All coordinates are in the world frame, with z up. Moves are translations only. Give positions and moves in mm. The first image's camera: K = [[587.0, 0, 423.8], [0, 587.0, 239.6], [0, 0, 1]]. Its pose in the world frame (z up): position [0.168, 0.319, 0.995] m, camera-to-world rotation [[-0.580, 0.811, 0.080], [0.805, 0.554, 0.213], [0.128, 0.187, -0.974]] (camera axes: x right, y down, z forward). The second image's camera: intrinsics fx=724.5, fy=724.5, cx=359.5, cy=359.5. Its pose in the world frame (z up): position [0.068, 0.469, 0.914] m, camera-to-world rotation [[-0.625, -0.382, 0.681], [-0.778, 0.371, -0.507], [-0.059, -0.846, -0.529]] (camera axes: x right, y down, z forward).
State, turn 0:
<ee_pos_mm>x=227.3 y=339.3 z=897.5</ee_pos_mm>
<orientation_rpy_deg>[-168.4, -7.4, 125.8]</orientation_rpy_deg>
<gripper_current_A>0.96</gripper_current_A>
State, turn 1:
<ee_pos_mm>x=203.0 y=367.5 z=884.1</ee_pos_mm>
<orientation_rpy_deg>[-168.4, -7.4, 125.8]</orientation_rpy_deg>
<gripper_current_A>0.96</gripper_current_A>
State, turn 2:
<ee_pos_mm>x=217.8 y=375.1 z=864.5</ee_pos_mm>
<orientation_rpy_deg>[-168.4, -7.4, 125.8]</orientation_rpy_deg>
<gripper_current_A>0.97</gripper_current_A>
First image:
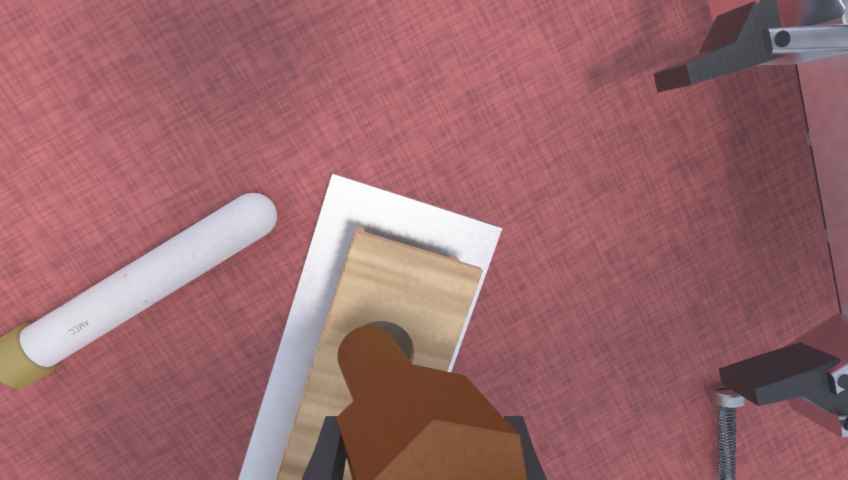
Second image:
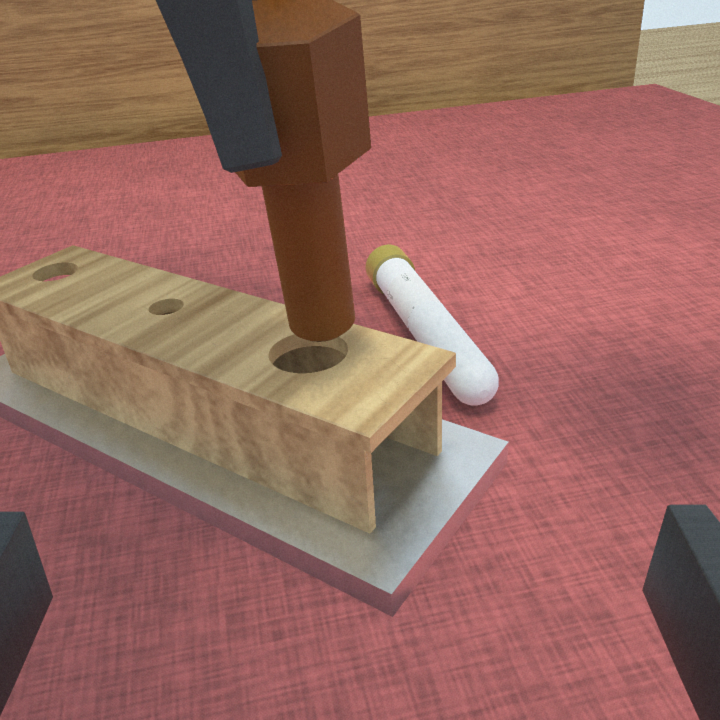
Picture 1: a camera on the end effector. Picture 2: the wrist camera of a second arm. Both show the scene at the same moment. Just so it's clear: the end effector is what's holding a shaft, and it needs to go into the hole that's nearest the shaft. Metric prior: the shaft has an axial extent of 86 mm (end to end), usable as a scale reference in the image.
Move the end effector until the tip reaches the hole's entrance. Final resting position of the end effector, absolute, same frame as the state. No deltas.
x=217.8 y=381.2 z=857.8
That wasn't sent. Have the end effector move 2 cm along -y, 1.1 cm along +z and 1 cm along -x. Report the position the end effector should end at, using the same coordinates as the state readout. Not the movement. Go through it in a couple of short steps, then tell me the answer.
Now at x=217.8 y=375.1 z=864.5
Move by x=-10.0 y=-20.0 z=11.0
x: 217.8 - 10.0 = 207.8
y: 375.1 - 20.0 = 355.1
z: 864.5 + 11.0 = 875.5
So: x=207.8 y=355.1 z=875.5
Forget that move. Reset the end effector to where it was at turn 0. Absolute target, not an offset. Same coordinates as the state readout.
x=227.3 y=339.3 z=897.5
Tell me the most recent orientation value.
[-168.4, -7.4, 125.8]
